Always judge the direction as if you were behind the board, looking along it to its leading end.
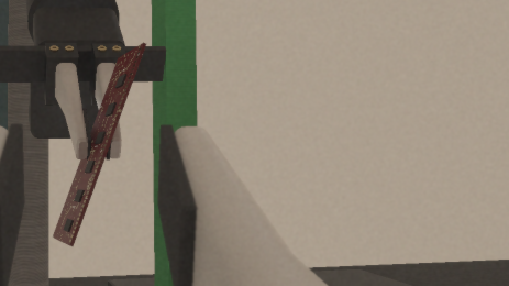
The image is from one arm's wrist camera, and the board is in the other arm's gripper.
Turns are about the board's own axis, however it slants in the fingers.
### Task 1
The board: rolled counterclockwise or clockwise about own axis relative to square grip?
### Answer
Counterclockwise
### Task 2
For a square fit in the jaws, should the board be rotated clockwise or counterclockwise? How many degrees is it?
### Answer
Clockwise, 22 degrees
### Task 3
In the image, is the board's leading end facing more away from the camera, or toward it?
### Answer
Toward
